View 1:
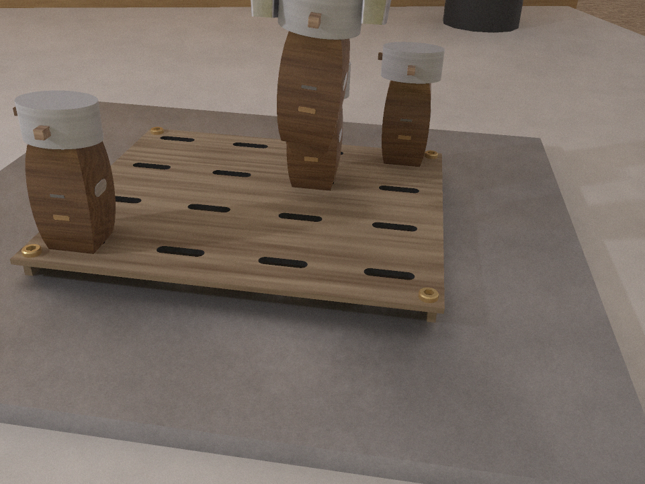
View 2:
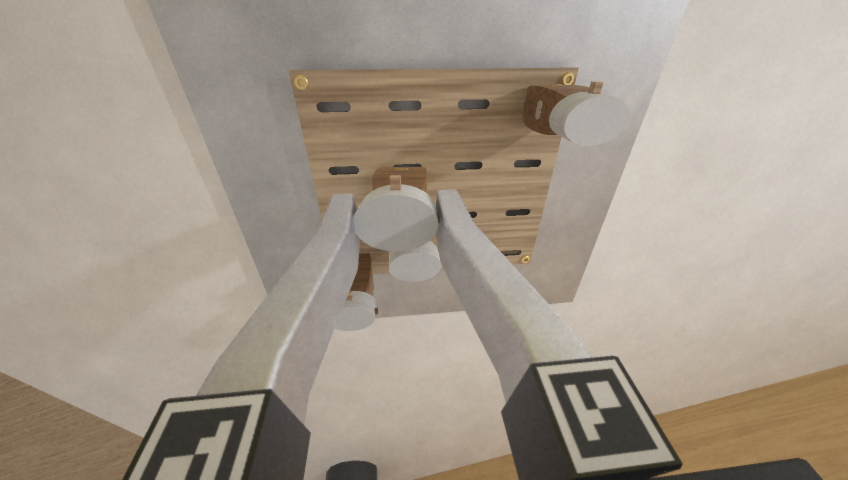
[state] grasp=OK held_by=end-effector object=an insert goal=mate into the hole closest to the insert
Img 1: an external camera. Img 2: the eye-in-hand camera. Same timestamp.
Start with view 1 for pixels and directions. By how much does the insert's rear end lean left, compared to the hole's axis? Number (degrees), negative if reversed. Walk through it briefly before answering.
Tip at (306, 153)
50 mm back along its center line: (319, 26)
If it were straight, that would be at (309, 19)
The difference has a component of 9.4 px right
At about 2.93 px/mm, that's 9.4 / 2.93 = 3.2 mm
Its rear end leans asin(3.2 / 50) = 4° that way, so its tip points left
Answer: -4
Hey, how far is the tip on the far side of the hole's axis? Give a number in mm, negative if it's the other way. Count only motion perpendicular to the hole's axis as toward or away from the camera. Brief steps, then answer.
View 1: tip at (306, 153), hole at (300, 217)
View 2: tip at (404, 180), hole at (407, 168)
Let g be the gap along the axis, d the offset away from view 1's camera, and s the offset to the right in view 1
s ≈ 2.1 mm
In view 1 it looks 24.4 mm out along the axis: 0.88 g + 0.47 d = 24.4
In view 2 it looks 5.9 mm out along the axis: 0.33 g + 0.94 d + 0.04 s = 5.9
Solving: g = 30.1 mm, d = -4.4 mm
Answer: -4.4
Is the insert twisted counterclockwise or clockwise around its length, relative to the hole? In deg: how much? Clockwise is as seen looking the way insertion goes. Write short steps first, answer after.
Across its tip, its midline runs from (290, 150) to (323, 156)
Matched to the hole, that would run from (290, 150) to (323, 156)
So it's rolled about 0°
Answer: 0°
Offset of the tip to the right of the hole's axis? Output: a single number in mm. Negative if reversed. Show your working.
Tip at (306, 153), hole at (300, 217)
Gap along the axis ≈ 30.0 mm
Pushed straight in, it lands at (305, 222)
Its miss has a component of 5.1 px right
Scale that way ≈ 2.44 px/mm
Offset = 5.1 / 2.44 = 2.1 mm
Answer: 2.1
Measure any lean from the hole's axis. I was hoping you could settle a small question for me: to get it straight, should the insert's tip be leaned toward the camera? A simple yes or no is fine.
Yes
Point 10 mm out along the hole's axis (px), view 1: (300, 195)
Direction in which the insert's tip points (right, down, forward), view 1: [-0.10, 0.77, 0.63]
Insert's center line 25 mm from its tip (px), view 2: (402, 192)
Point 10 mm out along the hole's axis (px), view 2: (408, 173)
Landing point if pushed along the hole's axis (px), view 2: (402, 162)
